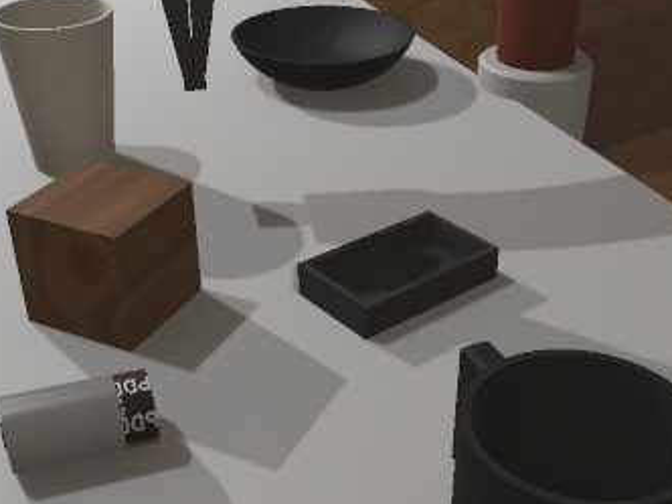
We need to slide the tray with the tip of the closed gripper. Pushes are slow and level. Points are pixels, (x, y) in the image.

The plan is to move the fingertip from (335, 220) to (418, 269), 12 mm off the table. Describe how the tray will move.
It slides, and turns clockwise by about 25° (seen from above).
